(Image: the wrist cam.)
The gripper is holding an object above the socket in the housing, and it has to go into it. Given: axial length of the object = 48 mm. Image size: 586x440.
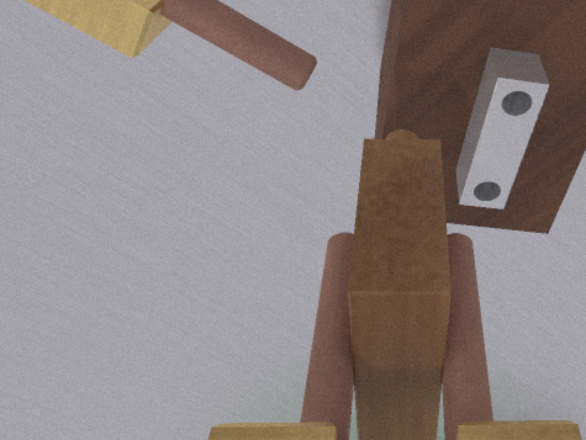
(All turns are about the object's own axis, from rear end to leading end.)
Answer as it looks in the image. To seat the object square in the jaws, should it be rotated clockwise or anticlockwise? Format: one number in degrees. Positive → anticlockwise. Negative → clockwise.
0
